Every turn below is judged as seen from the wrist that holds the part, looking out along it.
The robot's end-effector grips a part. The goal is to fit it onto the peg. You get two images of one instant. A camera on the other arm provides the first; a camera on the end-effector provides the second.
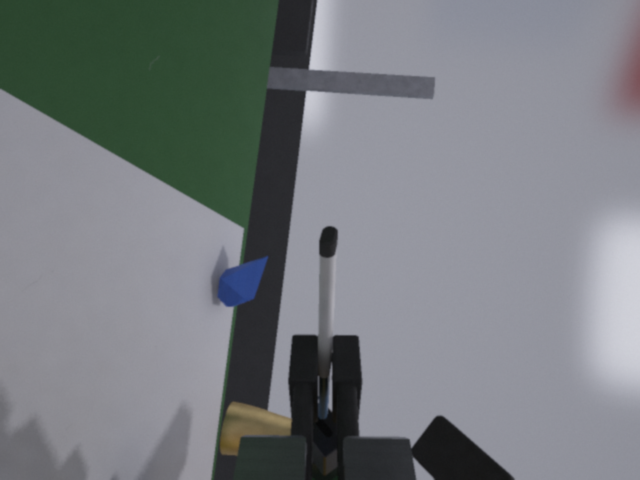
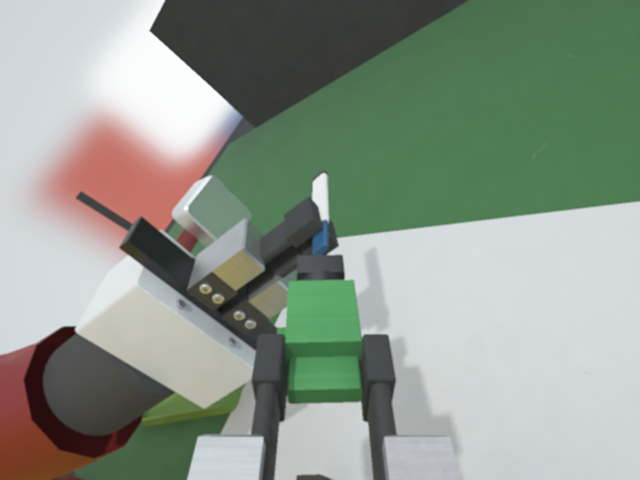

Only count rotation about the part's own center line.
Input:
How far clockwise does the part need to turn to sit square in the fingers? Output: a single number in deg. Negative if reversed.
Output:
0
